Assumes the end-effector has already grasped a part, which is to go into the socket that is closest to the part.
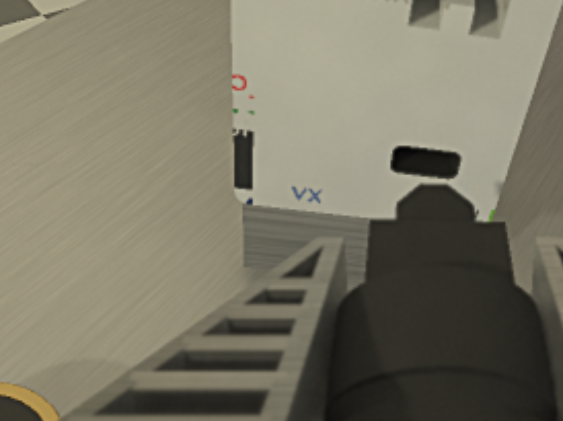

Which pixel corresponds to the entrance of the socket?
(425, 162)

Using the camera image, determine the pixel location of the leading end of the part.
(433, 189)

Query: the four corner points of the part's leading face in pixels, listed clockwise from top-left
(418, 183), (449, 184), (448, 196), (418, 195)

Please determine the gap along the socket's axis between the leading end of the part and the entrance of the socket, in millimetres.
20.3

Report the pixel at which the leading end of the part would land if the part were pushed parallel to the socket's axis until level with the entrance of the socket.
(434, 110)

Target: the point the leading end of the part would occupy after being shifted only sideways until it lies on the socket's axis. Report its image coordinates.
(424, 242)

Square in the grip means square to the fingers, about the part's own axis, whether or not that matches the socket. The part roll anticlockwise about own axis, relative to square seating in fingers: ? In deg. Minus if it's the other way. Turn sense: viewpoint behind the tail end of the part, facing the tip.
-3

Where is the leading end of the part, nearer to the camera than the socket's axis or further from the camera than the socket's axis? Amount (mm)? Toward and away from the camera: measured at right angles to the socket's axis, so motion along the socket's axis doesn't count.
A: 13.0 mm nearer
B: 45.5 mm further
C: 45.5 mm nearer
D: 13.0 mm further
A

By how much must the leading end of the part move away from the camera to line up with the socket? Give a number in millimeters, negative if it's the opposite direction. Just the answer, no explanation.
13.0

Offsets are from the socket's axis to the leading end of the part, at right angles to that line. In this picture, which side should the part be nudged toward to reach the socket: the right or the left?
It should be nudged toward the left.

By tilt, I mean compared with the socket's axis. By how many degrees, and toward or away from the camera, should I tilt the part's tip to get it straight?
10 degrees, toward the camera.

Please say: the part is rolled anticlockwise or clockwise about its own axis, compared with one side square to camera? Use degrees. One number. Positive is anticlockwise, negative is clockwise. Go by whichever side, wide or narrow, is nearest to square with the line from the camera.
-4

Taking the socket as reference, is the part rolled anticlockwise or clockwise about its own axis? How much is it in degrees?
7° anticlockwise

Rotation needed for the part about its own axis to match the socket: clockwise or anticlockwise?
Clockwise
